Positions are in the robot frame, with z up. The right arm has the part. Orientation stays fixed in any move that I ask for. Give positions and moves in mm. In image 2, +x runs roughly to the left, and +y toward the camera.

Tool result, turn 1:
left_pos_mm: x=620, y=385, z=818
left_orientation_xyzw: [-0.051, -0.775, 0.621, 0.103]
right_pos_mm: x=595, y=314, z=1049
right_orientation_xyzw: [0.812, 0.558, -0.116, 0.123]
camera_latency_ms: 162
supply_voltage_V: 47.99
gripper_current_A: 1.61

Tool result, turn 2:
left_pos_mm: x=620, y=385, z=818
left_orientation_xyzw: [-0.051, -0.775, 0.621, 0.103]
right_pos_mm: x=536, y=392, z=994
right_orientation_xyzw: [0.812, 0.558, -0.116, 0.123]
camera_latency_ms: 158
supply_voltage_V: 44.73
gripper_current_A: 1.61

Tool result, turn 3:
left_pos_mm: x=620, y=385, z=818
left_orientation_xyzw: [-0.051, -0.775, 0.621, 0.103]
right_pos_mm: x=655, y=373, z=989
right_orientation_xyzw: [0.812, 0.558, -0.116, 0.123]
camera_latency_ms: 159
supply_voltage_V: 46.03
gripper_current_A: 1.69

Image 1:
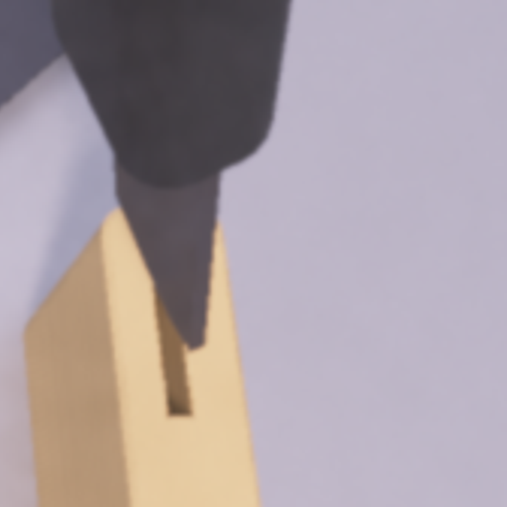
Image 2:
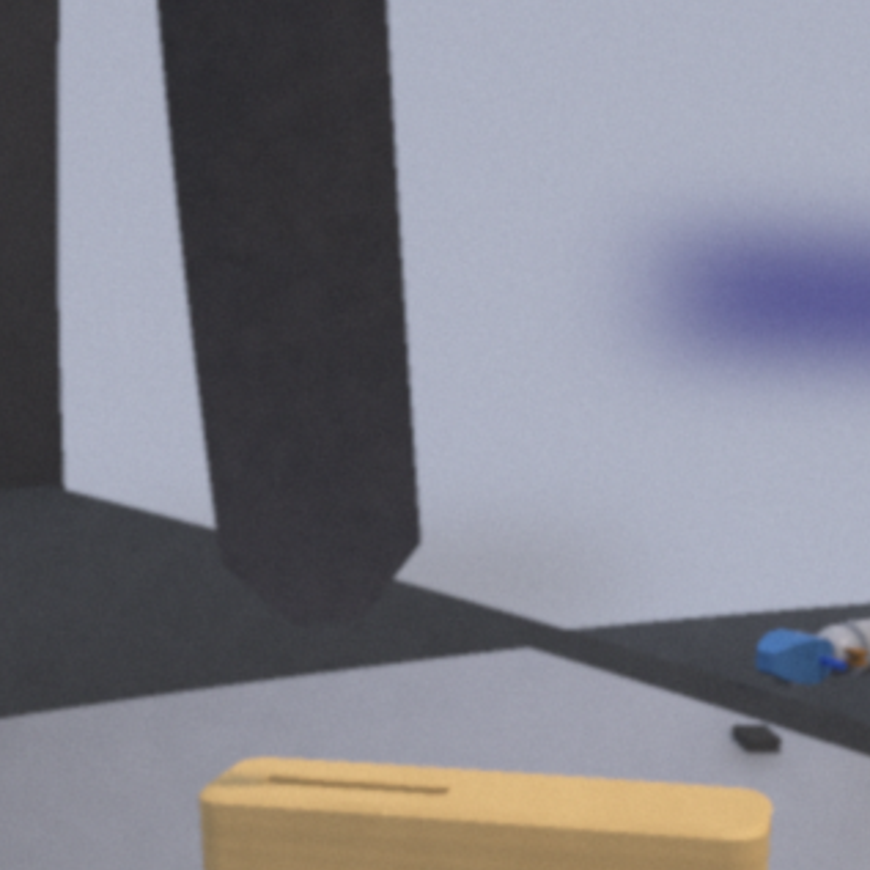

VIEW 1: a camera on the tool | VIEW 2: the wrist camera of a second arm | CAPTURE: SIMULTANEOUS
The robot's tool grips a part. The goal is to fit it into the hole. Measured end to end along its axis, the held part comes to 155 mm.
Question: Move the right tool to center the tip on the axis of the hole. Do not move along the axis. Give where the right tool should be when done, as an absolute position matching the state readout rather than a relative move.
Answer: x=653, y=367, z=989
